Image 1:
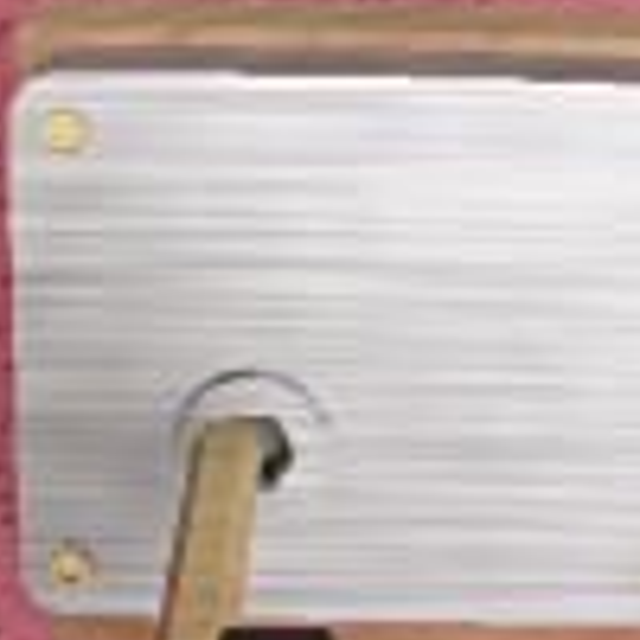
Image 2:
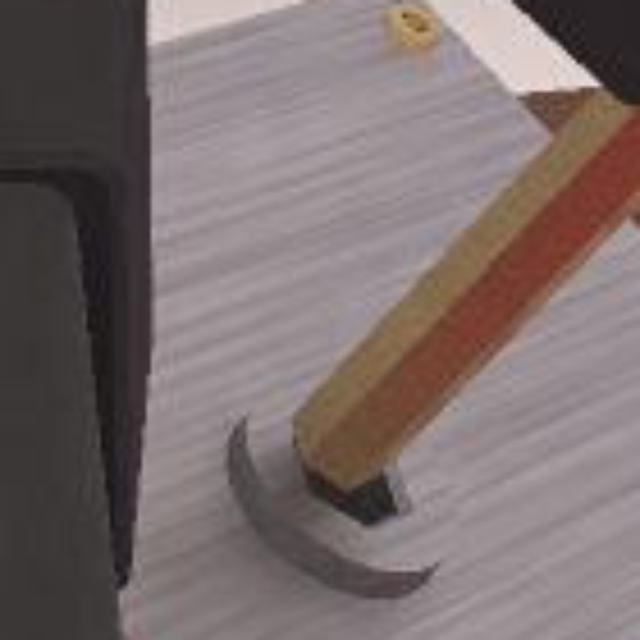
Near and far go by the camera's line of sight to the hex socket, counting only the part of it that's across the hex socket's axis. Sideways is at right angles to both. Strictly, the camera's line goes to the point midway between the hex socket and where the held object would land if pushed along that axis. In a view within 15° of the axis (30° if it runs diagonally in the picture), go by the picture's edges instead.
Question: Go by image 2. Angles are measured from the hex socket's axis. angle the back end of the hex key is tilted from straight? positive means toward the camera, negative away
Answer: +3°
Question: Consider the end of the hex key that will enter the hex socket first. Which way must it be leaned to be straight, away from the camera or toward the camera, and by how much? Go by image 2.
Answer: Toward the camera, 3°
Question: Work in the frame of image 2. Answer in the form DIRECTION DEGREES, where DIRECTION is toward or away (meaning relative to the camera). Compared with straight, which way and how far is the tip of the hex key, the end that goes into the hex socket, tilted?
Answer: away 3
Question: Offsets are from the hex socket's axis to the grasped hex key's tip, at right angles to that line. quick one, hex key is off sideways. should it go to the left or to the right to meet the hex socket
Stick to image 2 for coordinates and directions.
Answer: to the right
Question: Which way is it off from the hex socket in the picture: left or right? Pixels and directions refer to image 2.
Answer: Left
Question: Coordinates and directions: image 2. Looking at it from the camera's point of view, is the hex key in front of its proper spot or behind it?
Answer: front
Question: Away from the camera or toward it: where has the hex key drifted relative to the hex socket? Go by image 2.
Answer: Toward it
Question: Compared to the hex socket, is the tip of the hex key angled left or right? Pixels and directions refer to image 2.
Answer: Left.
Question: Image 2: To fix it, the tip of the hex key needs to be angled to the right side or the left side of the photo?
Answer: It needs to be angled to the right side.
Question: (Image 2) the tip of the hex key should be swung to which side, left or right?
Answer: right
